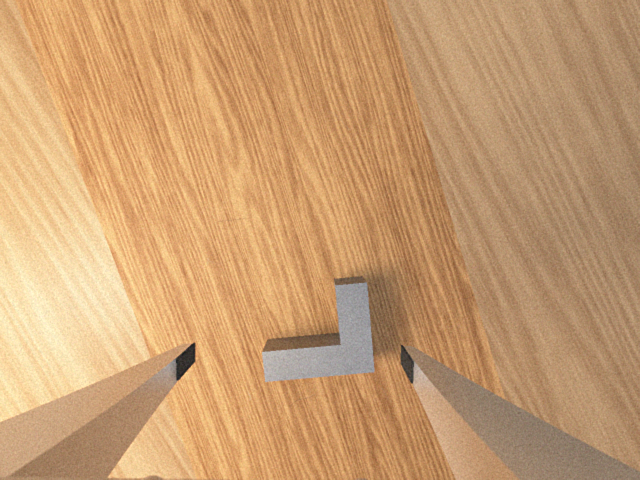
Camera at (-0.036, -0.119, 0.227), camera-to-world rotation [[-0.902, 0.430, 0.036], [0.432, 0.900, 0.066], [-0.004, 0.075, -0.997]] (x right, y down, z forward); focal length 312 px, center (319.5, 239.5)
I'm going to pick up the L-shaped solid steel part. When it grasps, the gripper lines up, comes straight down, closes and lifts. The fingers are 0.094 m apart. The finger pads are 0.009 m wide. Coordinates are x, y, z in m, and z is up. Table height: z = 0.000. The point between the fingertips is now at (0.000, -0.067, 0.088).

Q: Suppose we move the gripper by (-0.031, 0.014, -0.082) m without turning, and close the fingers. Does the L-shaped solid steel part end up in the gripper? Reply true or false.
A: true

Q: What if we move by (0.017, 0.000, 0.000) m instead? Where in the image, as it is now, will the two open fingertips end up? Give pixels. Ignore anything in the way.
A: (163, 366) and (367, 369)

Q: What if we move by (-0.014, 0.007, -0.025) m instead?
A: (243, 332) and (418, 334)
